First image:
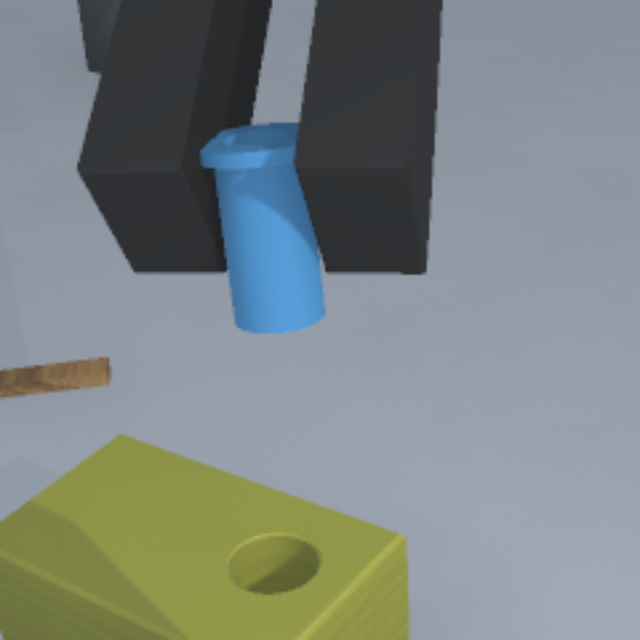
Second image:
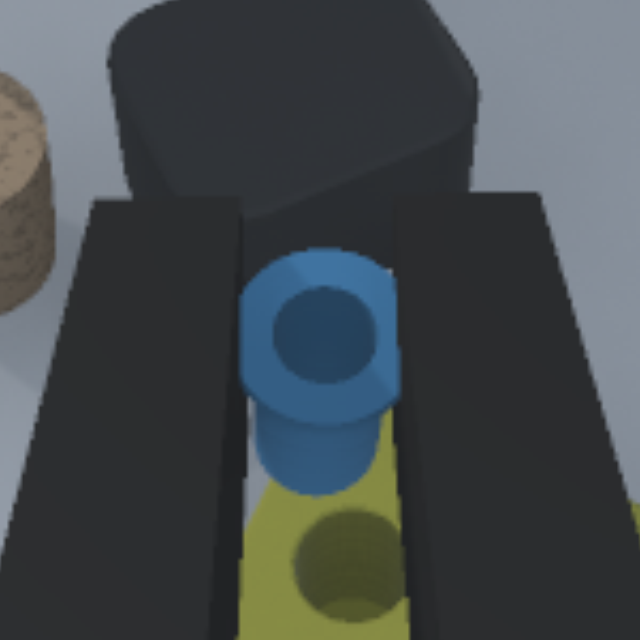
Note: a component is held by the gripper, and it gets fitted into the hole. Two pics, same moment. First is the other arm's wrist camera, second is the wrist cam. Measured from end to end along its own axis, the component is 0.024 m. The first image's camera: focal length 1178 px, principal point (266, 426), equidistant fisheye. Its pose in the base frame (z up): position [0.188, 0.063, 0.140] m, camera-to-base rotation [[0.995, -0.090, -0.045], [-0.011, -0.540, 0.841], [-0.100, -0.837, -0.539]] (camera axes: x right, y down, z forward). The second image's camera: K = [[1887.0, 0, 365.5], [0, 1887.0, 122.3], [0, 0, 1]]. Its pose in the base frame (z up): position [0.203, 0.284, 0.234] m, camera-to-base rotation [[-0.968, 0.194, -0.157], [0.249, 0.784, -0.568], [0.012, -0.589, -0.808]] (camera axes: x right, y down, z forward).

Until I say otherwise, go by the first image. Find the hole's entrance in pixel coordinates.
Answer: (273, 562)
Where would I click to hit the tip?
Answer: (279, 316)
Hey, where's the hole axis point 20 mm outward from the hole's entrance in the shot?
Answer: (259, 451)
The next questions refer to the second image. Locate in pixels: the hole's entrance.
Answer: (354, 563)
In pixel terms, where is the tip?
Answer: (316, 436)
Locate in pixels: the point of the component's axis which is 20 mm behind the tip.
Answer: (323, 354)
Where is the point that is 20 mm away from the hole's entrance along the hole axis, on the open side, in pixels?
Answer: (355, 488)
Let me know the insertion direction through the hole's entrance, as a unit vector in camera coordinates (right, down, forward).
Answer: [-0.01, 0.59, 0.81]
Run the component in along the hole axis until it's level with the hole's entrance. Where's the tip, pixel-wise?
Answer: (319, 594)
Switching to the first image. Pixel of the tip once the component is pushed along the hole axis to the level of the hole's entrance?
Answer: (304, 548)
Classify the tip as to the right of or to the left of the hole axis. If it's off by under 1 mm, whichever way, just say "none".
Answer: right
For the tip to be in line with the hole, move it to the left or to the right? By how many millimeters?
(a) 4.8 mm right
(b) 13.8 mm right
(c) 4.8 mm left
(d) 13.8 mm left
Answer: c
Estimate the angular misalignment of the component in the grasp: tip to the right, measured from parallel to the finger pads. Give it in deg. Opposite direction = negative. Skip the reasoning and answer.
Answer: 2
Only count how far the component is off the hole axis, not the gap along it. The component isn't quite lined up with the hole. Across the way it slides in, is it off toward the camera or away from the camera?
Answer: away
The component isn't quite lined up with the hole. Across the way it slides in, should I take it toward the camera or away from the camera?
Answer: toward
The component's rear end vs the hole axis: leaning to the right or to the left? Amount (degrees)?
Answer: left, 1°
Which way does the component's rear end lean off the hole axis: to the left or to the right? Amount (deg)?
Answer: left, 1°
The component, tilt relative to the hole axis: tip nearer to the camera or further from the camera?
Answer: nearer
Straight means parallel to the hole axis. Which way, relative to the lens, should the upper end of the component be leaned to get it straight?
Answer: Toward the lens
